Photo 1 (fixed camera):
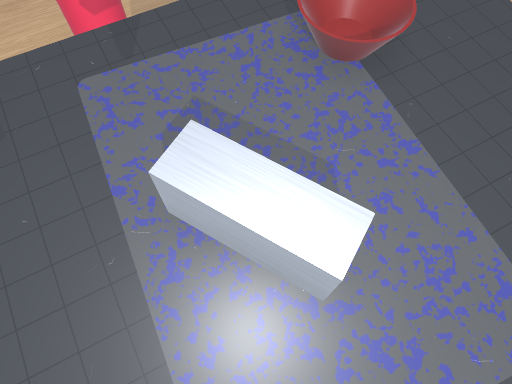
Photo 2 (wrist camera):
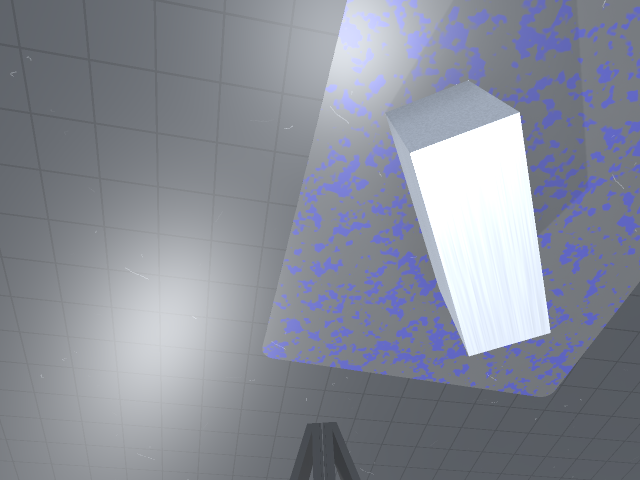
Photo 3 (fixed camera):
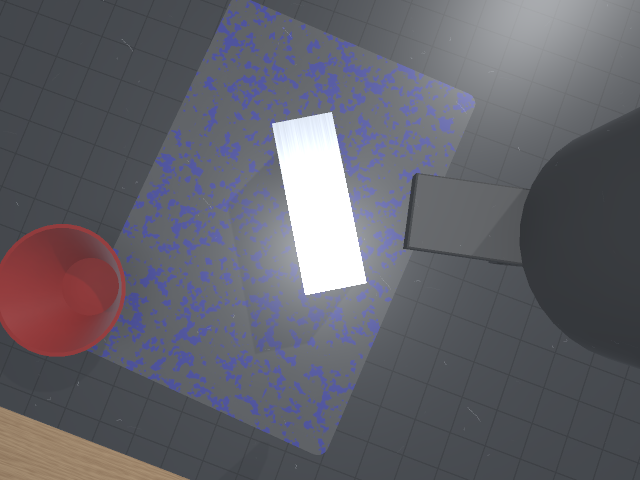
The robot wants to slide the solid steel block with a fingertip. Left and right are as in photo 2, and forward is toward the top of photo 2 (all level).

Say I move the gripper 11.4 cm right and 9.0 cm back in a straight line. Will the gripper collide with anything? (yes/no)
no
